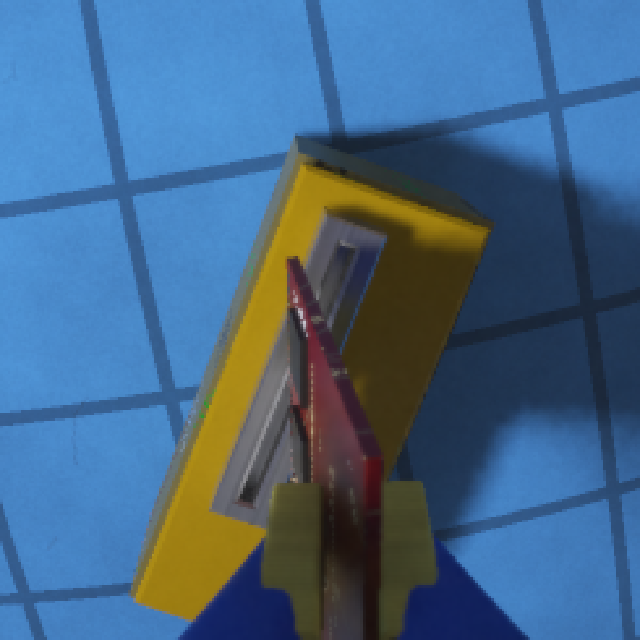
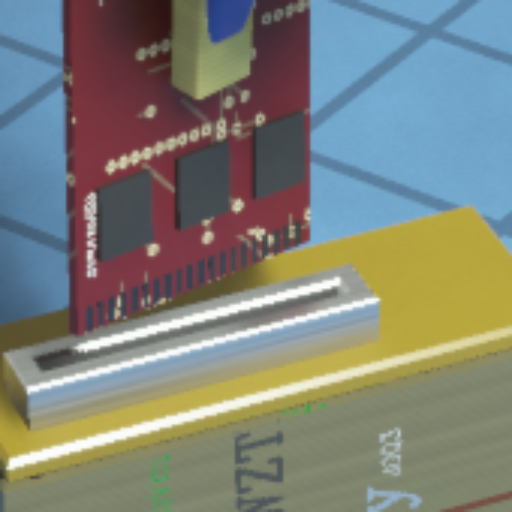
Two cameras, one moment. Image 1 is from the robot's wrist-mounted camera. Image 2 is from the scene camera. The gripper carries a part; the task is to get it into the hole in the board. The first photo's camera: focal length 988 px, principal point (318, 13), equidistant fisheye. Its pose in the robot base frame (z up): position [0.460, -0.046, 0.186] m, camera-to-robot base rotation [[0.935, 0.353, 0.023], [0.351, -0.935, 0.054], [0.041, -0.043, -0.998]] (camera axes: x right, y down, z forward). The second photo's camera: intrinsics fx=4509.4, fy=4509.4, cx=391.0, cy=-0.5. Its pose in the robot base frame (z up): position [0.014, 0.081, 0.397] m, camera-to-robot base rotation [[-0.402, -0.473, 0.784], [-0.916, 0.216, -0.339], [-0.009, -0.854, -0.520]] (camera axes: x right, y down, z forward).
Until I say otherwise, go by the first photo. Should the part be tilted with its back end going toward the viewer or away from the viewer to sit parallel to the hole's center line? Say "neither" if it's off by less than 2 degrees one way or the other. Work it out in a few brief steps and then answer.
If it were straight, the part would be seen about 20° from end-on
It's seen about 28° from end-on
Its back end leans 28 - 20 = 8° away from the viewer, so its leading end points toward the viewer
So: toward
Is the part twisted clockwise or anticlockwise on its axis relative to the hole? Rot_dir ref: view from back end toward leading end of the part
anticlockwise
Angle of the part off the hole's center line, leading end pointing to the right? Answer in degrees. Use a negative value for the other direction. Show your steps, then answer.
Leading end at (294, 396)
50 mm back along its center line: (363, 618)
If it were straight, that would be at (304, 568)
The difference has a component of 56.8 px to the right
At about 10.56 px/mm, that's 56.8 / 10.56 = 5.4 mm
Its back end leans asin(5.4 / 50) = 6° that way, so its leading end points to the left
So: -6
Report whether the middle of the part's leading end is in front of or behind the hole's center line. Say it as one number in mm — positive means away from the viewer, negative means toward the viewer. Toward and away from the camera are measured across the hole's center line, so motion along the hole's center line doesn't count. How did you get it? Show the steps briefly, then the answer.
The first photo: leading end at (294, 396), hole at (295, 381)
The second photo: leading end at (193, 287), hole at (192, 324)
Let g be the gap along the axis, d the offset away from the first photo's camera, and s the offset to the right in the first photo
s ≈ -0.2 mm
In the first photo it looks 2.1 mm out along the axis: 0.32 g + 0.95 d = 2.1
In the second photo it looks 5.0 mm out along the axis: 0.82 g + 0.4 d + 0.42 s = 5.0
Solving: g = 6.1 mm, d = 0.1 mm
So: 0.1
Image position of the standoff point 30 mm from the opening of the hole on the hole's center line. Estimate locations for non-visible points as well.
(300, 461)
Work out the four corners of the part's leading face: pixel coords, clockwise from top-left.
(286, 258), (298, 257), (303, 516), (292, 517)
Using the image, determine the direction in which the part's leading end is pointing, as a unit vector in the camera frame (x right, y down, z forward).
[-0.15, -0.09, 0.98]
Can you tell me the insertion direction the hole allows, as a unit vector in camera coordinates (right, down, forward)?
[-0.04, 0.04, 1.00]
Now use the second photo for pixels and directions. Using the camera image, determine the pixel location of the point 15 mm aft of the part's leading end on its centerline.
(191, 184)
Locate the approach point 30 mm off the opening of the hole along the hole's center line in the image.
(185, 137)
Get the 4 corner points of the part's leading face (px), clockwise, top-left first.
(71, 333), (301, 238), (309, 242), (79, 337)
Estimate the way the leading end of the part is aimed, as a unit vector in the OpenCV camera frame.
[0.00, 0.93, 0.37]
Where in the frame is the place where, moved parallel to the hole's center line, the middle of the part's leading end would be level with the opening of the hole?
(194, 324)
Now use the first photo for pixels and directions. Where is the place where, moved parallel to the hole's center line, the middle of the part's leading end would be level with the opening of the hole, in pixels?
(294, 382)
